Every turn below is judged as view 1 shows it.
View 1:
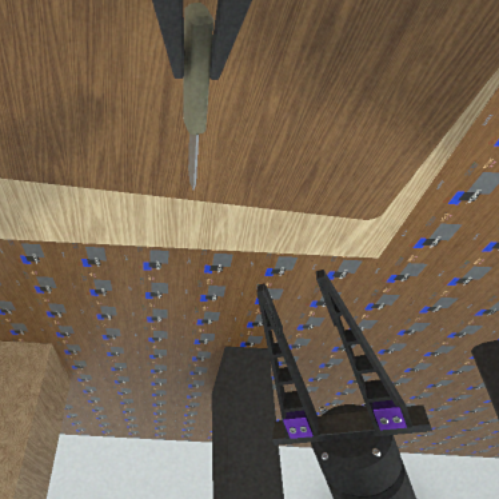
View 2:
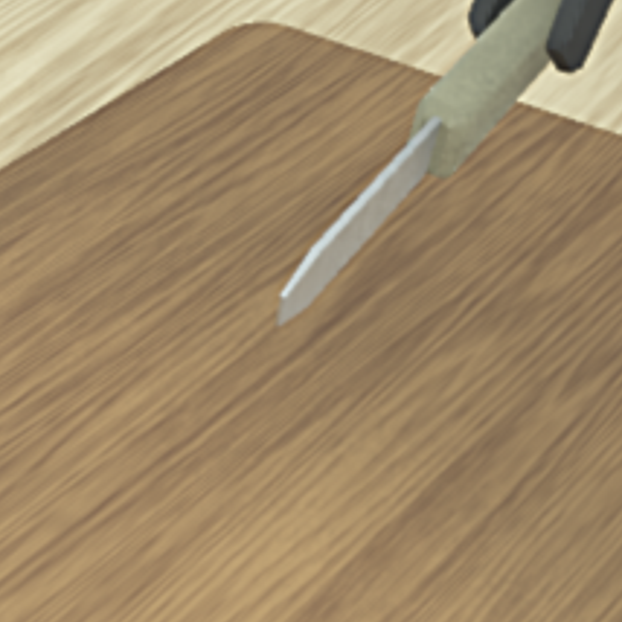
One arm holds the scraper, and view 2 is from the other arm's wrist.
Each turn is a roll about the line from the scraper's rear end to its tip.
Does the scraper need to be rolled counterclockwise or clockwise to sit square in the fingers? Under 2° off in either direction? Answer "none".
Clockwise
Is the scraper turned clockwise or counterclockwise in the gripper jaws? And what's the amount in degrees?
Counterclockwise, 17°
